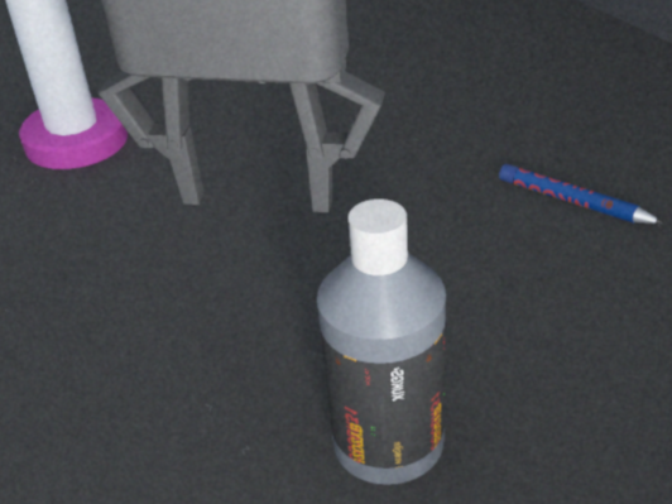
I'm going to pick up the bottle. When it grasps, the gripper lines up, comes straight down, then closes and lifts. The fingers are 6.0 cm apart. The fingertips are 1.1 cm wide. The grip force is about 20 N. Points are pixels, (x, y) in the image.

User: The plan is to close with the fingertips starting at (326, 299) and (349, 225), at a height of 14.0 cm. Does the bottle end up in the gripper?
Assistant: No
